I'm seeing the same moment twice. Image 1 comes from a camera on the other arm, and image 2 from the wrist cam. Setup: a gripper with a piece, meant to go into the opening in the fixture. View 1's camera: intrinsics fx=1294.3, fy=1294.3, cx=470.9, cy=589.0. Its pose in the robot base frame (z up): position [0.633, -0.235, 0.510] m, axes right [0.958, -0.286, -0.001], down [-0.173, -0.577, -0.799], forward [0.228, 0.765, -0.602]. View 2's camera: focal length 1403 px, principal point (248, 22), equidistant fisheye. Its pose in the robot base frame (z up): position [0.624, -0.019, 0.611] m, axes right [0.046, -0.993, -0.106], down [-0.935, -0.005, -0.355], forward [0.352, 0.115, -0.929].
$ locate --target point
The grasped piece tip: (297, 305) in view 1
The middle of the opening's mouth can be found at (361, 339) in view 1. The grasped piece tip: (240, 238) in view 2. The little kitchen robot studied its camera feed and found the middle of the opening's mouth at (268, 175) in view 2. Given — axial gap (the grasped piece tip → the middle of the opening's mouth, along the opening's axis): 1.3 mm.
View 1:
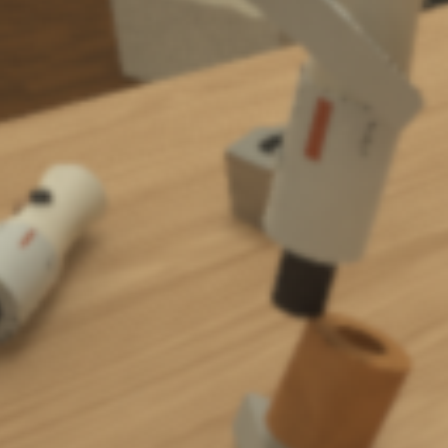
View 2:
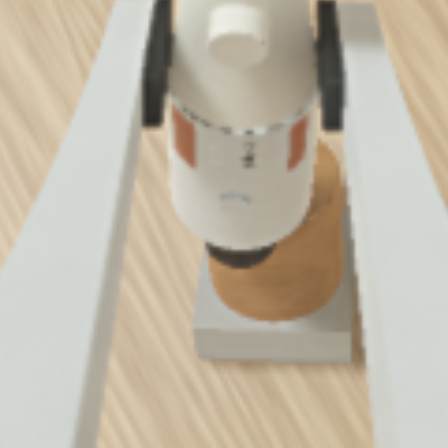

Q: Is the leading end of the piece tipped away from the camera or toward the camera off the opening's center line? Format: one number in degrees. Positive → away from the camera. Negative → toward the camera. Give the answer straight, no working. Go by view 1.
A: 9
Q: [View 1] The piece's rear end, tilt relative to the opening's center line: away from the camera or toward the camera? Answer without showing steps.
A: Toward
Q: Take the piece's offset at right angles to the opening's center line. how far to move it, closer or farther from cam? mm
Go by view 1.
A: farther, 2.1 mm
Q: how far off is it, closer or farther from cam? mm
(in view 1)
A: closer, 2.1 mm
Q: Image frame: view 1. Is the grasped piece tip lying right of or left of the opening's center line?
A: Left
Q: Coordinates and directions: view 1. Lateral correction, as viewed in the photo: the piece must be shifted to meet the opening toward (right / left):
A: Right
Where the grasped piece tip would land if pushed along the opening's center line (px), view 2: (240, 243)
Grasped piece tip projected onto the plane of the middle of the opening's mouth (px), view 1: (295, 311)
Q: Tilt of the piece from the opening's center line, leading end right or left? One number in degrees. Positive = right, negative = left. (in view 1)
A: 8
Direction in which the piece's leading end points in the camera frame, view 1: [-0.31, 0.75, 0.58]
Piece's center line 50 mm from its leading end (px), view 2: (244, 43)
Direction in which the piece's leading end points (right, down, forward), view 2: [-0.01, 0.61, 0.79]
